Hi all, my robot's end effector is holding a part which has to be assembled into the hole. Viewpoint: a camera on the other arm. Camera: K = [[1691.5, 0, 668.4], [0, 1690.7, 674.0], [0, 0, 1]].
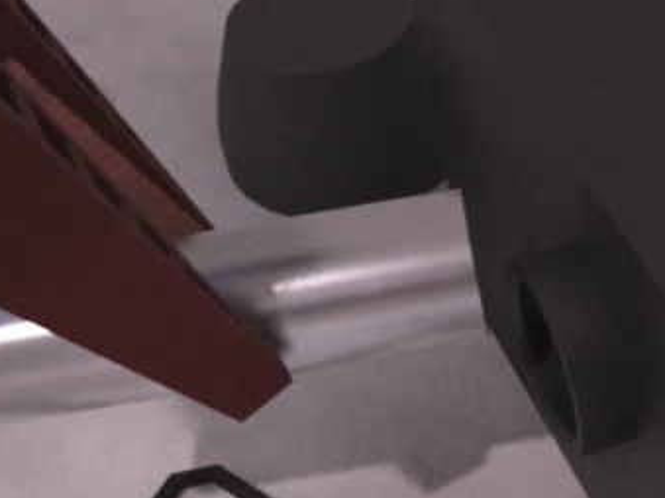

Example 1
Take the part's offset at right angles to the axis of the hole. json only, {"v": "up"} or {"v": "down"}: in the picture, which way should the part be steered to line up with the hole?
{"v": "down"}
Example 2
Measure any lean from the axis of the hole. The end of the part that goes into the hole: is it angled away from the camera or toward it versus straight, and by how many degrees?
Toward the camera, 12°
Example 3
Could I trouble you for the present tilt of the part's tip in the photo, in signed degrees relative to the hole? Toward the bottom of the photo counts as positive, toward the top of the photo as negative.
+9°
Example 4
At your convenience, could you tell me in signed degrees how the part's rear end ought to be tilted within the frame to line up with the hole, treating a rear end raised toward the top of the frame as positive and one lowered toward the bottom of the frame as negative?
-9°
